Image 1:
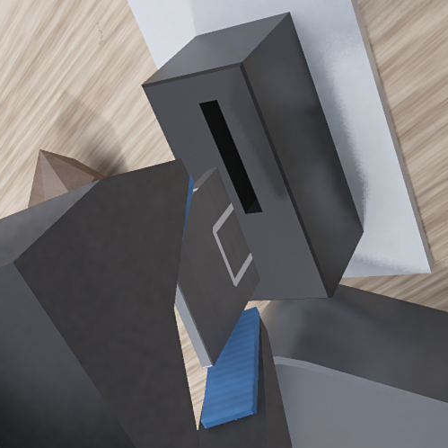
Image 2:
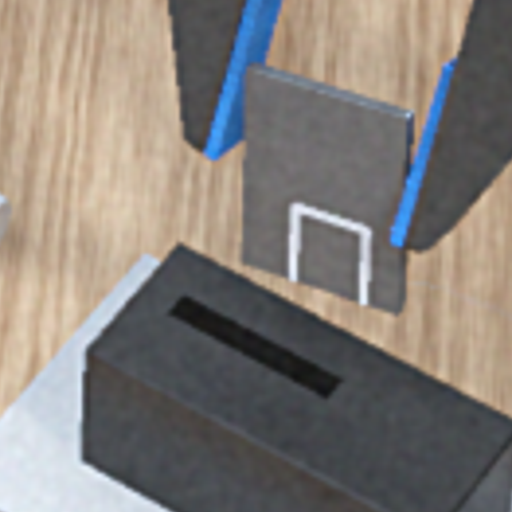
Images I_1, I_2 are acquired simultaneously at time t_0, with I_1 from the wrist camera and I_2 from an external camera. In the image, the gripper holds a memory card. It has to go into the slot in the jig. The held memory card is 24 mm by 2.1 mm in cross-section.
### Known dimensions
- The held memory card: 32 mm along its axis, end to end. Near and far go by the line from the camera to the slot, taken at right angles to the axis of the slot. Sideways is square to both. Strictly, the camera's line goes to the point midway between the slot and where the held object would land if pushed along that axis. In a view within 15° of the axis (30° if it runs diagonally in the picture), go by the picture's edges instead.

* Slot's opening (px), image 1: (231, 159)
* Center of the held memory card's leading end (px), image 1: (235, 225)
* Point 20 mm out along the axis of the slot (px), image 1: (189, 213)
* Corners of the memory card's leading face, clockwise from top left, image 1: (207, 169), (217, 166), (260, 278), (251, 280)
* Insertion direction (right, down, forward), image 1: [0.38, -0.59, 0.71]
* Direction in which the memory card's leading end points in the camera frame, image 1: [0.25, -0.42, 0.87]
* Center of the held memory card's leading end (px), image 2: (322, 286)
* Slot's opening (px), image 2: (254, 346)
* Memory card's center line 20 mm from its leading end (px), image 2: (326, 164)
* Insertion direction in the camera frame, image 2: [0.02, 0.65, 0.76]
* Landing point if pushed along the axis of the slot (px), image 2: (315, 350)
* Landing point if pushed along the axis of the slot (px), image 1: (261, 187)

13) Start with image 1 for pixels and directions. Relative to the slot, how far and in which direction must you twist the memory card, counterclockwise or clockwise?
Twist it 2.9° clockwise.

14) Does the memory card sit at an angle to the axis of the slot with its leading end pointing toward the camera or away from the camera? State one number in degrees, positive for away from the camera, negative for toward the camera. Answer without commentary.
15.4

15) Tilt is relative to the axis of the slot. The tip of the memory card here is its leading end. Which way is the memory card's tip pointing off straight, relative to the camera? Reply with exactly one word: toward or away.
away

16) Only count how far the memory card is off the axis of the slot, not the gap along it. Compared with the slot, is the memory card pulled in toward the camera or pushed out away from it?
Pushed out

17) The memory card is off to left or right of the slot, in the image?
Right

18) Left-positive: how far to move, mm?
8.3 mm

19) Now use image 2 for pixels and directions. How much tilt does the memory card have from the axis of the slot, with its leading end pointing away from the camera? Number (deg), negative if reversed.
-15.1

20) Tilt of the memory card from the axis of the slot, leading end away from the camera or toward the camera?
Toward
